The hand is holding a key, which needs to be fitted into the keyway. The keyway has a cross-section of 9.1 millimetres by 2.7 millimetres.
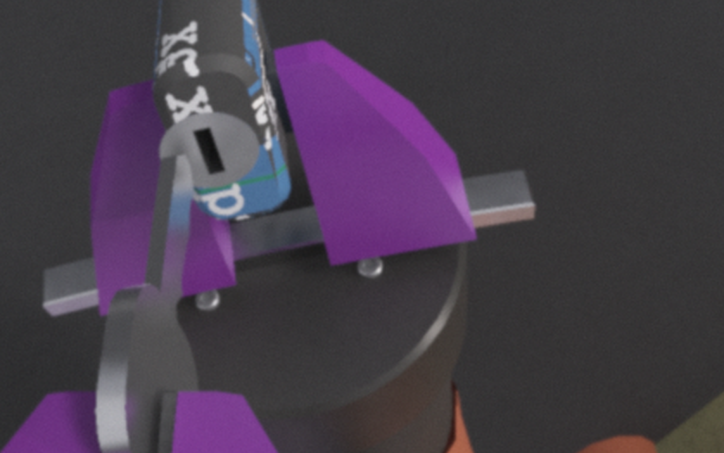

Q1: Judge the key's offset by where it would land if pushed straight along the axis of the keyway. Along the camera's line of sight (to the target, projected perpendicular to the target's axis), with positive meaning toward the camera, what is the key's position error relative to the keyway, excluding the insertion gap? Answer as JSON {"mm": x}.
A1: {"mm": -2}
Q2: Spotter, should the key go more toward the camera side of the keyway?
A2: Yes
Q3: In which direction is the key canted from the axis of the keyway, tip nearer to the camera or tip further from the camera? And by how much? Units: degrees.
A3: nearer, 6°
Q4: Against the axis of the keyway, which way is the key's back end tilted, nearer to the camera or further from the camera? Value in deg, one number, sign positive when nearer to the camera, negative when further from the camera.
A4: -6
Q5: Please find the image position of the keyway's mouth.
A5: (209,151)
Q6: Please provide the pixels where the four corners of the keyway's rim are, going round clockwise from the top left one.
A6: (192,130), (209,126), (225,171), (209,174)
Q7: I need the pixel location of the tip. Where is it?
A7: (180,162)
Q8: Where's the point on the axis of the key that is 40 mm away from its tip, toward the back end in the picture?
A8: (154,395)
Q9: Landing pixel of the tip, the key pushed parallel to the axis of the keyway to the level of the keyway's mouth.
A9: (180,159)
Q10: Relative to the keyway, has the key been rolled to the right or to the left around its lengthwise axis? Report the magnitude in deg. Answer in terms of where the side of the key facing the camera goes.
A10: right, 1°
